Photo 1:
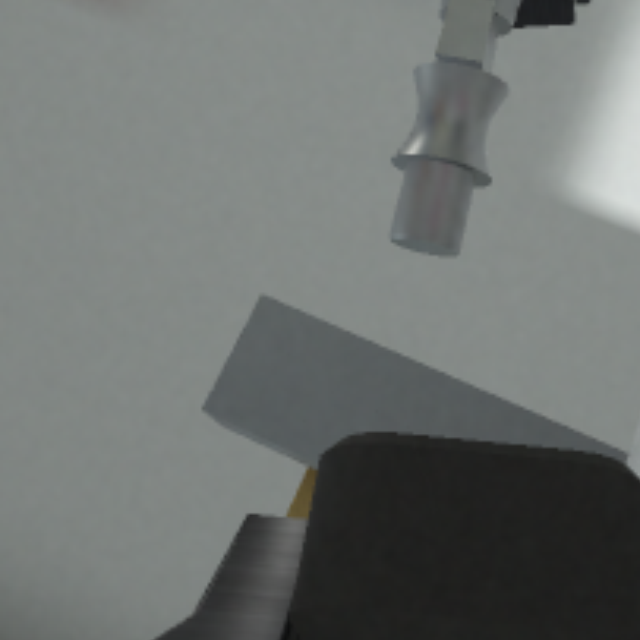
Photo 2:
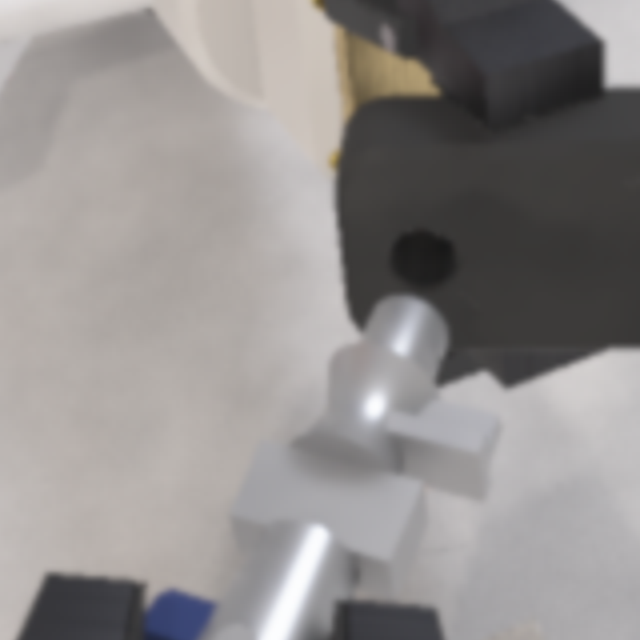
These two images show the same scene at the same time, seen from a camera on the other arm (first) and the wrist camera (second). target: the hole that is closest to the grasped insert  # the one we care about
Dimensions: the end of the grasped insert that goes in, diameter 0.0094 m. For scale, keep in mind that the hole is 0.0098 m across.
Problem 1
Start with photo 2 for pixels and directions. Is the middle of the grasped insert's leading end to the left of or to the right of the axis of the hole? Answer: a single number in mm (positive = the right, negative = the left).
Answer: -1
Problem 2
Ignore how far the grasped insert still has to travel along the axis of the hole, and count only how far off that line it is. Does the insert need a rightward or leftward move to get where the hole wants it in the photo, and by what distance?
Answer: Rightward, 1 mm
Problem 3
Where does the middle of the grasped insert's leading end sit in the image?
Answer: (411, 324)
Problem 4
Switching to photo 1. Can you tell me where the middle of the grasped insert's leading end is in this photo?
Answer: (424, 247)
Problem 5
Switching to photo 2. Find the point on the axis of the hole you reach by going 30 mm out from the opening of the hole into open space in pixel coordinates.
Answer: (418, 414)
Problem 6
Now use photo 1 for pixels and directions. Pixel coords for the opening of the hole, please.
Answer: (487, 474)
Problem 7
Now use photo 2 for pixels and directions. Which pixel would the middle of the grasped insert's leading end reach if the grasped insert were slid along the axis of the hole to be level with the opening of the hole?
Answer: (416, 198)
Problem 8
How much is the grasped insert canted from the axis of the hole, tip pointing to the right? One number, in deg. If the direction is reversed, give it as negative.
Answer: 16
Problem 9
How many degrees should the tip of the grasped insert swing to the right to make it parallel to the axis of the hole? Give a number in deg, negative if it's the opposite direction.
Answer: -16
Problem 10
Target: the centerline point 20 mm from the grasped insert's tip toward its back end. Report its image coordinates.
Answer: (353, 457)
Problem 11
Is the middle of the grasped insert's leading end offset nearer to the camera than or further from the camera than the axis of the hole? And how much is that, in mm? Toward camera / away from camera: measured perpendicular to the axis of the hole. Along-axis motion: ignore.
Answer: 10 mm nearer
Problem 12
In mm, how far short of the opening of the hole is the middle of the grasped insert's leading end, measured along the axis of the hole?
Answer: 27 mm
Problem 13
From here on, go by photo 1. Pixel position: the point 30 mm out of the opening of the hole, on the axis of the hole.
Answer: (507, 231)
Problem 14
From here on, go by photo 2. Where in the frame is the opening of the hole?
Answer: (422, 260)
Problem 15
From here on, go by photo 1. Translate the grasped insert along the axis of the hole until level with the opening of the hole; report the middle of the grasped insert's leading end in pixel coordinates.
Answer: (392, 465)
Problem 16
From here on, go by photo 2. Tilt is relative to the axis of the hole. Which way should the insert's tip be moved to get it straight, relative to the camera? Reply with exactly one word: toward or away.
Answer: away
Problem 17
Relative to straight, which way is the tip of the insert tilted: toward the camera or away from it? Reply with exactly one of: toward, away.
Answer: toward
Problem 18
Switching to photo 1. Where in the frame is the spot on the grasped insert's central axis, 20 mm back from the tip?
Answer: (456, 102)
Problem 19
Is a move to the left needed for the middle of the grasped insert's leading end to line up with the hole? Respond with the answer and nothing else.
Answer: no
